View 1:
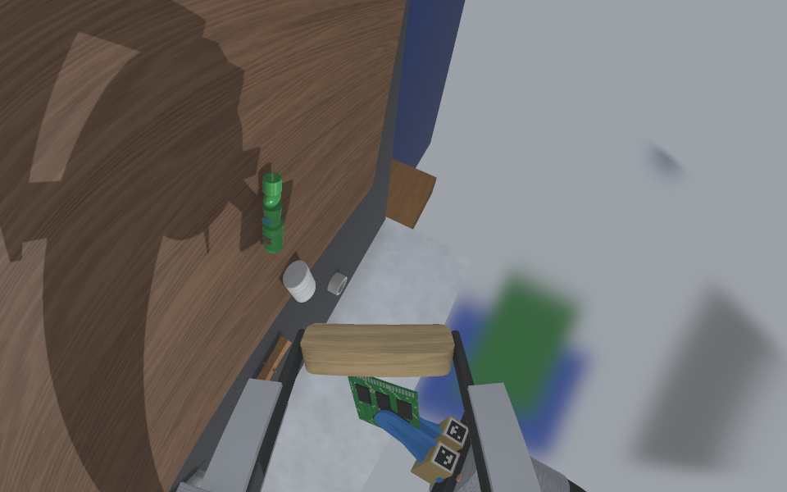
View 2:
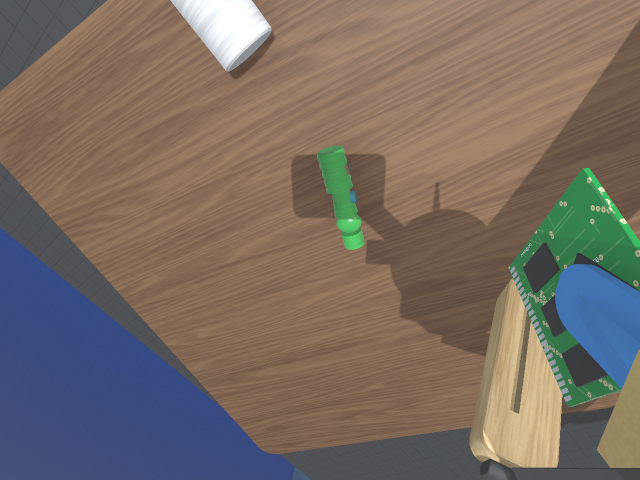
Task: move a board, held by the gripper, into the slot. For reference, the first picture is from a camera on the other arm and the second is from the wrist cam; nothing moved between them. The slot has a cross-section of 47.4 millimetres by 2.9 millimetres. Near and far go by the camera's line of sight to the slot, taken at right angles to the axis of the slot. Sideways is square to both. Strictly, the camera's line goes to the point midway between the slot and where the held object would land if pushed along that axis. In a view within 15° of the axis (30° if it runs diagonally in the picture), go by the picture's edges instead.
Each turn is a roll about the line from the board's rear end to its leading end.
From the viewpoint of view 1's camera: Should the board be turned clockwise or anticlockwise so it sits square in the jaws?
anticlockwise

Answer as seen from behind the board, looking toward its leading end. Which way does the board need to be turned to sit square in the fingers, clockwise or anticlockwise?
clockwise

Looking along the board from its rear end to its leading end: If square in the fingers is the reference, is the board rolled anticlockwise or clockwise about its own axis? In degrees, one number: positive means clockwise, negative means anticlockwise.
-5

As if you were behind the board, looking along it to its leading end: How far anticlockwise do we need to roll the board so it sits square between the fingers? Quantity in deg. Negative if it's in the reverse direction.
-5
